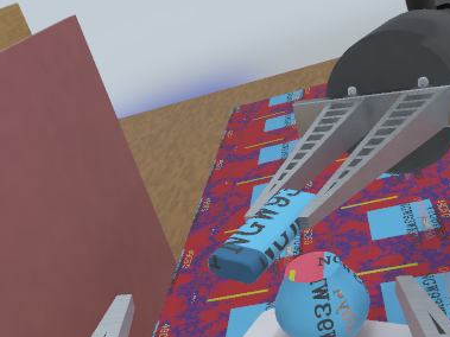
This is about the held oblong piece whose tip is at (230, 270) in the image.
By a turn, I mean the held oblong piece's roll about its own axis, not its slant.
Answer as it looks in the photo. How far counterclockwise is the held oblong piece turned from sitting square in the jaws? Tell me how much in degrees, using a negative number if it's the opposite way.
-11

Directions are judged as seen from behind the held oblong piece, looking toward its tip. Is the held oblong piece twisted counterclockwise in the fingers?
yes

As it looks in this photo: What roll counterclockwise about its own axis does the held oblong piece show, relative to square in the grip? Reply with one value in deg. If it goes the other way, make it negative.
-11

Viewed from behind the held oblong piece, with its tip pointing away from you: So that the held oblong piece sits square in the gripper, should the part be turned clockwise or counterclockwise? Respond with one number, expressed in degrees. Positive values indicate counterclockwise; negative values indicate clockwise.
-11
